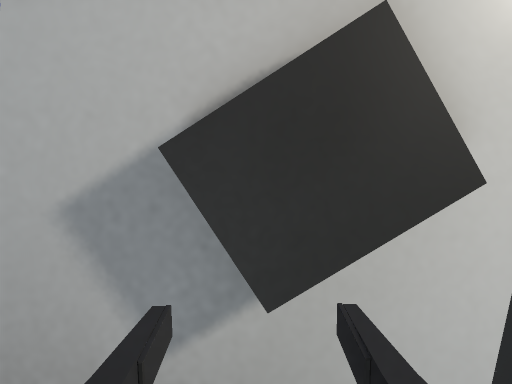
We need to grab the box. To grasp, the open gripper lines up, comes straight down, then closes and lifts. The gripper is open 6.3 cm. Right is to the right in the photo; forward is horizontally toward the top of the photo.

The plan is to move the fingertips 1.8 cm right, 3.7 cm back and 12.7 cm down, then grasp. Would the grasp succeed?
No.
